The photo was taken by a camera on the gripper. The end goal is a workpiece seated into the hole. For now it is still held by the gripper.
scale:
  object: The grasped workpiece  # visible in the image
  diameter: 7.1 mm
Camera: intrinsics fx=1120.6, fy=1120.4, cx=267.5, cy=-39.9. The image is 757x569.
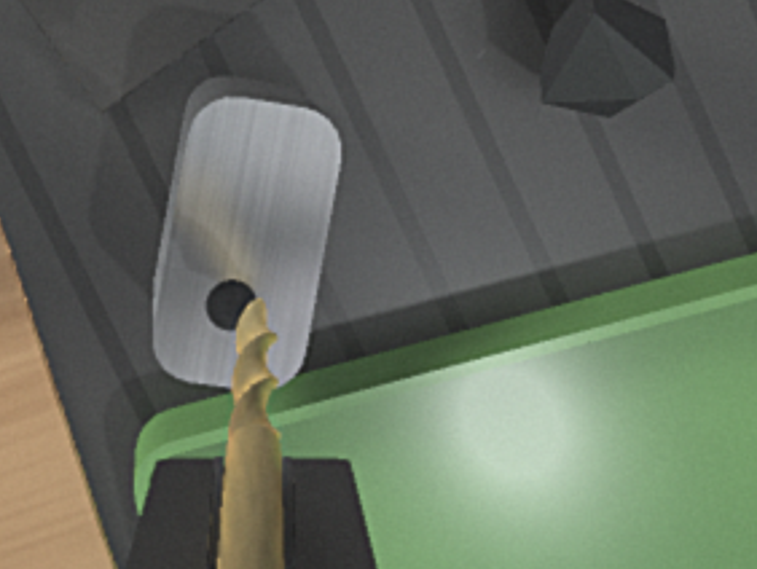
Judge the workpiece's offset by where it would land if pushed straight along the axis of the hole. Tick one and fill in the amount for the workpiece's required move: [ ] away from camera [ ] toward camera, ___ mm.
Toward camera, 2 mm
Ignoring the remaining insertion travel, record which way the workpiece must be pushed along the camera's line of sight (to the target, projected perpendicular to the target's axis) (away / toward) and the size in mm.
Toward, 2 mm
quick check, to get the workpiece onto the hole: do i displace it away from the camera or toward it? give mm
toward the camera, 2 mm
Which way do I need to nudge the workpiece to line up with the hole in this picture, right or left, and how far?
Left, 4 mm
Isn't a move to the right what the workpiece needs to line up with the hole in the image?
No
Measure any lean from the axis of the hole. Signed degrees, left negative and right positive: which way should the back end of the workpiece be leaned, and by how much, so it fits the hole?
+5°
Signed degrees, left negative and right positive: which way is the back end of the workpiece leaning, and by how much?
-5°
